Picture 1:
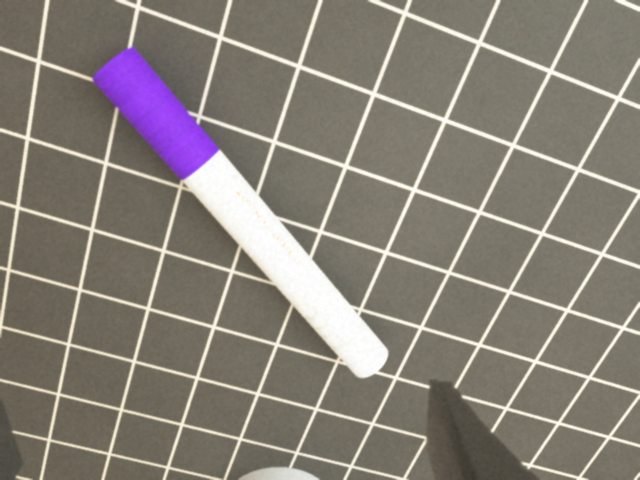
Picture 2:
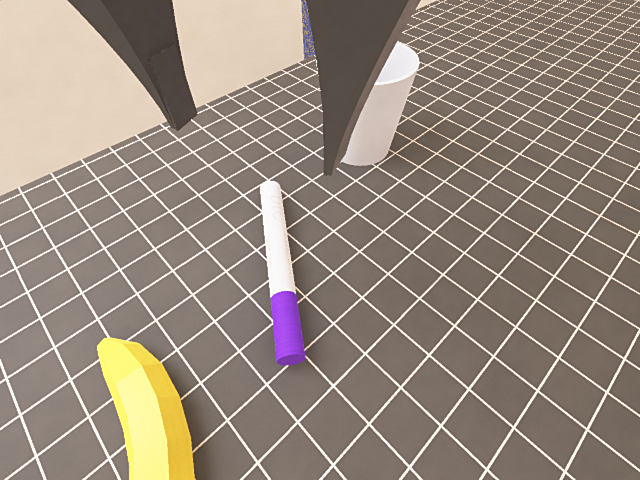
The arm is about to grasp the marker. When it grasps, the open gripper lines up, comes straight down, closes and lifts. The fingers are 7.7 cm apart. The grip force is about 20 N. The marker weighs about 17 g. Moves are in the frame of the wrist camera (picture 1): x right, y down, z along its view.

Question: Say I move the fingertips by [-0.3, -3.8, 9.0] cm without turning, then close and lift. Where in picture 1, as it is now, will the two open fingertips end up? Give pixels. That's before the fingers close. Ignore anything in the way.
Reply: [150, 232] and [367, 223]

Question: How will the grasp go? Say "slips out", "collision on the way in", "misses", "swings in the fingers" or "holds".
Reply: holds
